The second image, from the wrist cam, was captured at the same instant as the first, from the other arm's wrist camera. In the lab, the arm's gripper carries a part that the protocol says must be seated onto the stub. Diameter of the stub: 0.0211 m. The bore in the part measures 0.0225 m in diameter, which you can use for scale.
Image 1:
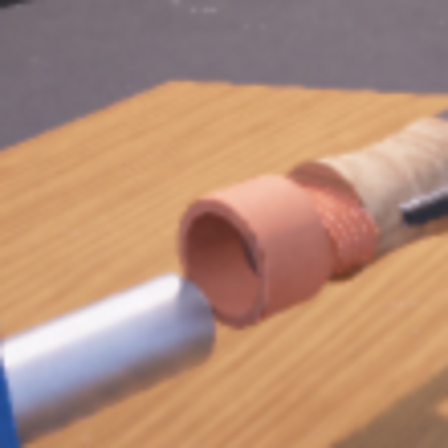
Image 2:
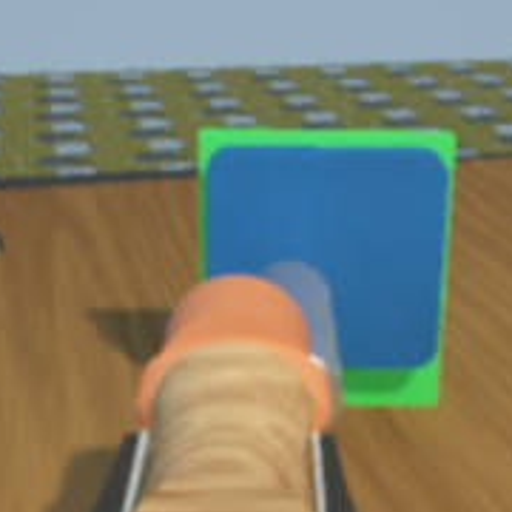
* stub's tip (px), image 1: (189, 317)
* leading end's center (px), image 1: (220, 264)
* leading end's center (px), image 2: (237, 341)
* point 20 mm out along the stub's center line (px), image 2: (295, 456)
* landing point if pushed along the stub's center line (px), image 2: (237, 339)
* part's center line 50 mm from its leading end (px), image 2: (228, 477)
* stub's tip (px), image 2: (293, 404)
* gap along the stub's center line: 0.0007 m
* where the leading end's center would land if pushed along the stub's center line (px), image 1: (218, 265)
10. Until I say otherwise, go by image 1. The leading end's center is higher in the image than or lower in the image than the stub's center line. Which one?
higher
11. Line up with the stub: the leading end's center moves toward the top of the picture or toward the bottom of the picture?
down
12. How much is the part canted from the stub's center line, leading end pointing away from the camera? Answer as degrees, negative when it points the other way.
0
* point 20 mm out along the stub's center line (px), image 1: (256, 288)
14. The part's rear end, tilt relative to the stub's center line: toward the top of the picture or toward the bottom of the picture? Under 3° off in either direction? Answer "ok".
ok
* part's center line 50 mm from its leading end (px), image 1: (381, 199)
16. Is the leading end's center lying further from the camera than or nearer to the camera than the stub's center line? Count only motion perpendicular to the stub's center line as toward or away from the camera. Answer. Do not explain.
nearer
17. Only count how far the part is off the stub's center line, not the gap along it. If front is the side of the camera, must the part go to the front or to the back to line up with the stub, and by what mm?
To the back, 16.9 mm.
